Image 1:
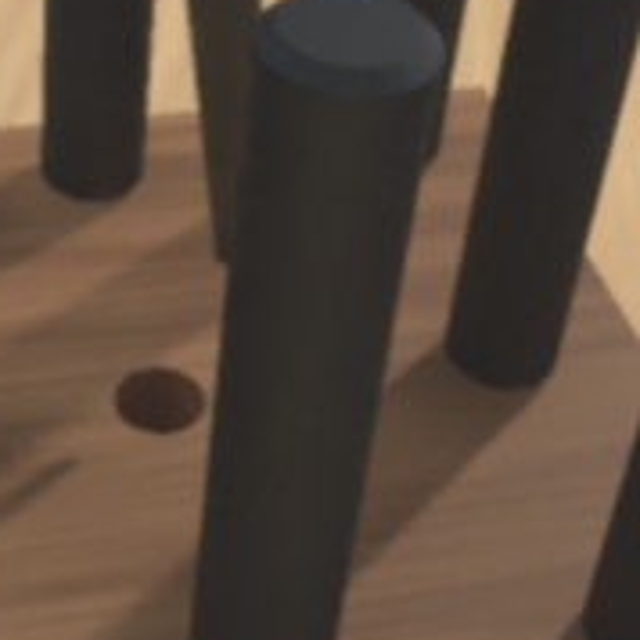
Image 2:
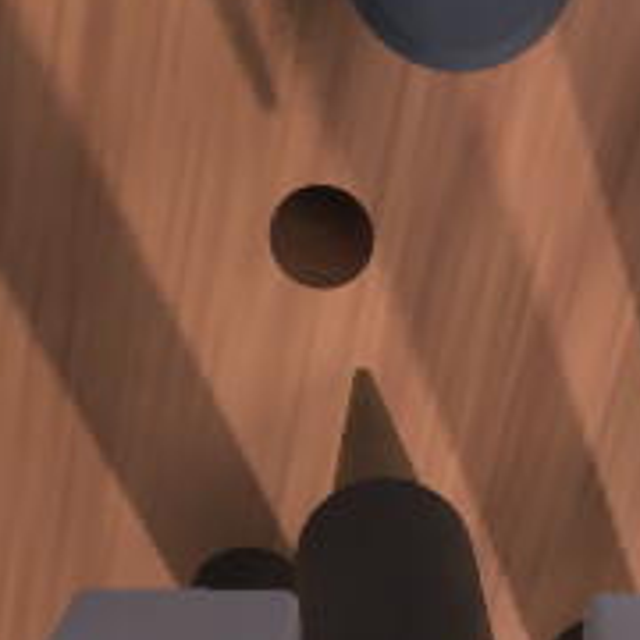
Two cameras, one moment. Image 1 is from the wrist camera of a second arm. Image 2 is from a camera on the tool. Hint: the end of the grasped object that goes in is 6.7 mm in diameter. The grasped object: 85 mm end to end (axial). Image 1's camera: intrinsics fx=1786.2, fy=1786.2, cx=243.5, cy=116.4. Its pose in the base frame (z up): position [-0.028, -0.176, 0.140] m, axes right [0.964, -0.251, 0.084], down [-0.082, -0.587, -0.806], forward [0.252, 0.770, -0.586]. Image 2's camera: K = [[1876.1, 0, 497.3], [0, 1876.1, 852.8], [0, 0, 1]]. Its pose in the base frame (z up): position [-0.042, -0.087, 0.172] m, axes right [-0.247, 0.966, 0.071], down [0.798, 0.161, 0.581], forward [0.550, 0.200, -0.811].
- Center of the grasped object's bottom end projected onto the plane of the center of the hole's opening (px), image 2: [361, 322]
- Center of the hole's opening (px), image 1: [159, 400]
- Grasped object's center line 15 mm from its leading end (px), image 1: [223, 102]
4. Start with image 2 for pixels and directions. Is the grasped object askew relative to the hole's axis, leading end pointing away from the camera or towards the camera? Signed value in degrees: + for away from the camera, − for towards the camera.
4.1
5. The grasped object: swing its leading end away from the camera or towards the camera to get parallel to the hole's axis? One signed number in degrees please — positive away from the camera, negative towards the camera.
-4.1
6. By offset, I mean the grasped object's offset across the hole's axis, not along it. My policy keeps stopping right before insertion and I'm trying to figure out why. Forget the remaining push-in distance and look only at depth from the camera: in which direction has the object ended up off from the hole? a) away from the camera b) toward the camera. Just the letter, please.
a
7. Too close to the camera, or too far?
Too far.
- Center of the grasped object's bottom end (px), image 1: [223, 258]
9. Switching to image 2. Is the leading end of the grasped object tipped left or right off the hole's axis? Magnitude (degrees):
1.3 deg left
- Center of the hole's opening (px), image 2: [321, 237]
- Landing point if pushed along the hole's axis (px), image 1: [213, 357]
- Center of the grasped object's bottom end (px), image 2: [362, 377]
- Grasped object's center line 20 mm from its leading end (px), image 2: [375, 481]
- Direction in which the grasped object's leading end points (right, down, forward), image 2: [-0.10, -0.52, 0.85]
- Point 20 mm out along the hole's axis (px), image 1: [175, 203]
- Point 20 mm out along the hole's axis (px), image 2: [320, 339]
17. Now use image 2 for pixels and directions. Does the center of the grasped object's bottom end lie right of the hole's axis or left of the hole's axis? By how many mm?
2.7 mm right
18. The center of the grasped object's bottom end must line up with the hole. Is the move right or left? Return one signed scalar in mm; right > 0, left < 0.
-2.7
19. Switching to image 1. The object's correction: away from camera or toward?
Toward the camera.
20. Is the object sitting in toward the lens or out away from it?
out
